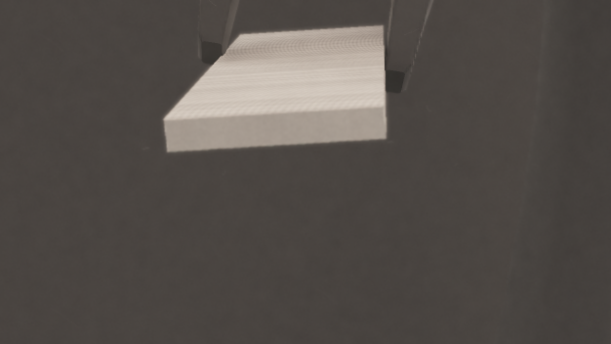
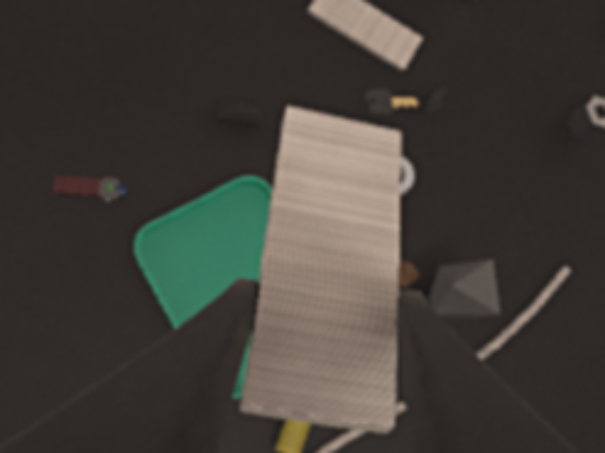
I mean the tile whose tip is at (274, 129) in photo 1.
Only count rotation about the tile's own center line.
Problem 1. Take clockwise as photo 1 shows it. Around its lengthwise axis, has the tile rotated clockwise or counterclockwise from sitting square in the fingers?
counterclockwise
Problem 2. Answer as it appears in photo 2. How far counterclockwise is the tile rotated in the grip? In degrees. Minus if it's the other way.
-13
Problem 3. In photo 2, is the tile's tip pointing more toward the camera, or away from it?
away
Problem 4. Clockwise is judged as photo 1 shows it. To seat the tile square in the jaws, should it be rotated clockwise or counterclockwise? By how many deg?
13° clockwise
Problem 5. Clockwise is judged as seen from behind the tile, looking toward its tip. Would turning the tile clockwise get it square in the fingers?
no
